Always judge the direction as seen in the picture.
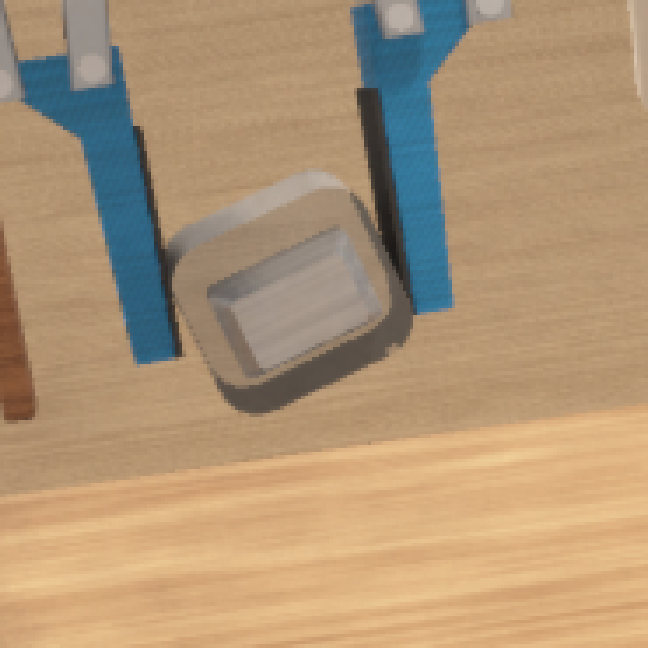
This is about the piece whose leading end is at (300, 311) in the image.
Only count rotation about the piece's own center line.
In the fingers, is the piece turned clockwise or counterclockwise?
counterclockwise
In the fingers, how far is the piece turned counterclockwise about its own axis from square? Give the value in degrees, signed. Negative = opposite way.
16
